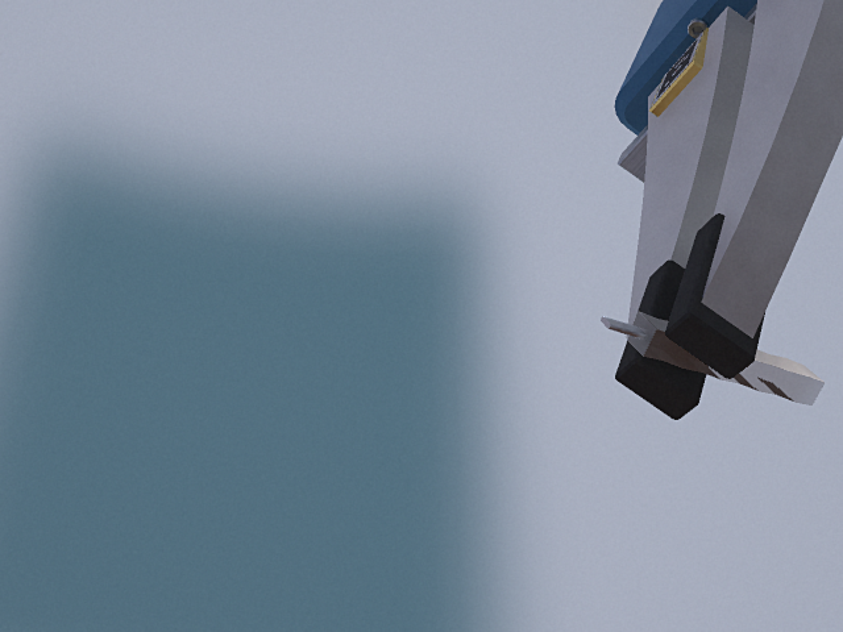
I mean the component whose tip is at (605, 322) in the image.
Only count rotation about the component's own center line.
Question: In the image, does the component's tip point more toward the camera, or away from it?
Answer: toward

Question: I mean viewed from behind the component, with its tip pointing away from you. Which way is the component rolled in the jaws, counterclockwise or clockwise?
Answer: clockwise

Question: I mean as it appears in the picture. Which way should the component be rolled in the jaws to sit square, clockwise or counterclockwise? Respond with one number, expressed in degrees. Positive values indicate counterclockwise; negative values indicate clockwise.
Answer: -32
